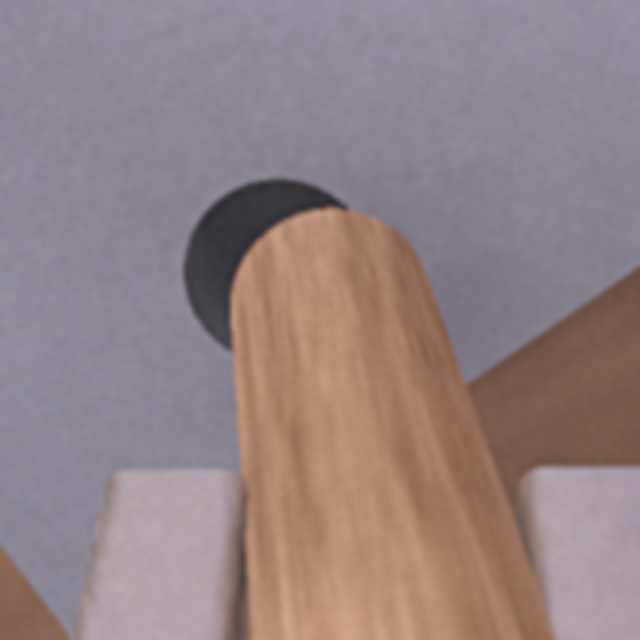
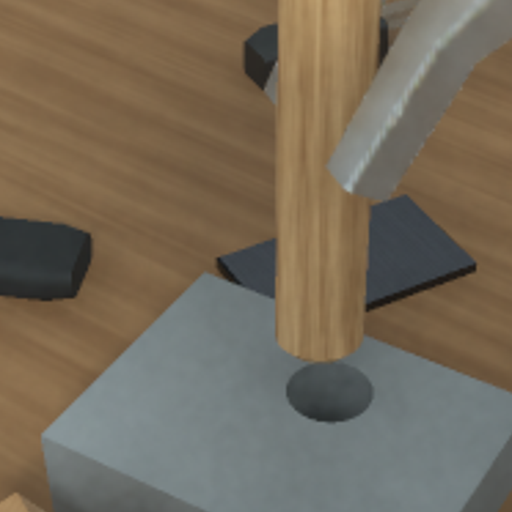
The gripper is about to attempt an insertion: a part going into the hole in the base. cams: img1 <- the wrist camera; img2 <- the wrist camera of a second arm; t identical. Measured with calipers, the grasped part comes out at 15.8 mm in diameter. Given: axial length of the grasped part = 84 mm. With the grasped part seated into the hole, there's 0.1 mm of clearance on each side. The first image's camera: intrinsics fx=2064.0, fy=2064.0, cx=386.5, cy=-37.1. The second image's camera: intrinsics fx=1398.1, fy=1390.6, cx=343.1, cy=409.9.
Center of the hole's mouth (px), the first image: (279, 272)
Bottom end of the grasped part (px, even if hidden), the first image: (329, 297)
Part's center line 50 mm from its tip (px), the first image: (390, 596)
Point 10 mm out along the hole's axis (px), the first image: (270, 307)
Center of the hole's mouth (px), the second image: (329, 391)
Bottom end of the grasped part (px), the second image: (319, 344)
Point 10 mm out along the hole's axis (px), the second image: (331, 351)
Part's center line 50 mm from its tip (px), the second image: (326, 89)
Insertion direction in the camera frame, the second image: [-0.04, 0.70, 0.71]
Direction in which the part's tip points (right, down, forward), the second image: [-0.04, 0.79, 0.62]
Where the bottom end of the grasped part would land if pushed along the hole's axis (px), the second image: (318, 375)
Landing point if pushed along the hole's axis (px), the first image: (334, 269)
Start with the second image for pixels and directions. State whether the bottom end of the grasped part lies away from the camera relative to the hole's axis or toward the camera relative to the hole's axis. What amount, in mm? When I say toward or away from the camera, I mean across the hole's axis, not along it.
Away, 4 mm
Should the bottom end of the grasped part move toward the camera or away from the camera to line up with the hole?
Toward
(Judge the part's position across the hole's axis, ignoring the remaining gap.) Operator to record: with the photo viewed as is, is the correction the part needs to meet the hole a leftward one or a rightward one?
Rightward
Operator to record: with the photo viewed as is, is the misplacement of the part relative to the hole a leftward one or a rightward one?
Leftward
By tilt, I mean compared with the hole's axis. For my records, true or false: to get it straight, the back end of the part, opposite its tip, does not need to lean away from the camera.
True
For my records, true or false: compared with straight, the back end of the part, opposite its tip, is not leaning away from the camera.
False
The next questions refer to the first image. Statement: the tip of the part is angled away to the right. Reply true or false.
false
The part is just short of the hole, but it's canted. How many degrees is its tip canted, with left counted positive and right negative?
+7°
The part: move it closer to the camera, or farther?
Farther
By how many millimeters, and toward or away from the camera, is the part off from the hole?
1 mm toward the camera.
